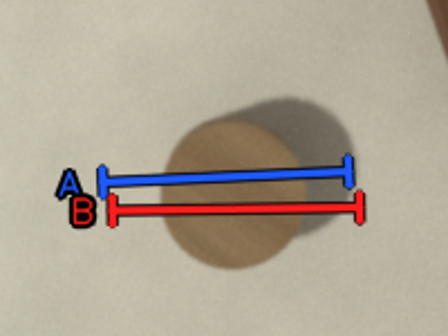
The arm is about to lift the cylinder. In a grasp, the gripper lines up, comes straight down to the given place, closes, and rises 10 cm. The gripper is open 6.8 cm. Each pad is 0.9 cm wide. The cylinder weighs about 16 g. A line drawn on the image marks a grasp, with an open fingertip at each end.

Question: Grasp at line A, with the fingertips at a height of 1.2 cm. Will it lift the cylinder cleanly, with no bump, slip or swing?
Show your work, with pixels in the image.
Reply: Open fingertips: (102, 182) and (348, 171)
Way in: clear.
The fingers overlap it by 0.9 cm from their tips.
Width at the pads: 3.8 cm
Once gripped, the pads press on it head-on.
Weight: about 16 g
Center of mass: (232, 190), 0.4 cm horizontally from the middle of where it's gripped
The pads can hold that.
Answer: Yes
